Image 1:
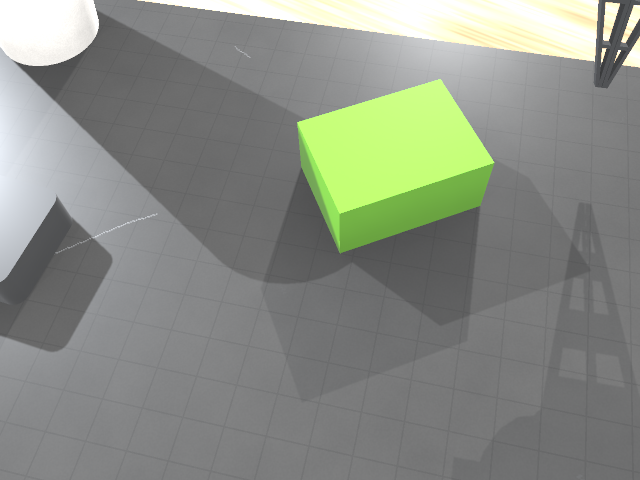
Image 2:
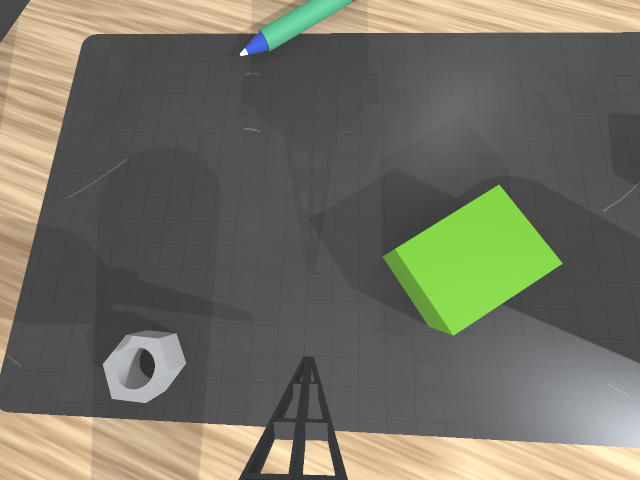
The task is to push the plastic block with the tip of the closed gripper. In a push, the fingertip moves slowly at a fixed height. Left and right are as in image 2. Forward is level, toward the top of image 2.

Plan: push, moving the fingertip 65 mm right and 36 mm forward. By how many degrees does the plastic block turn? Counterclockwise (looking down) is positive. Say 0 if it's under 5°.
0
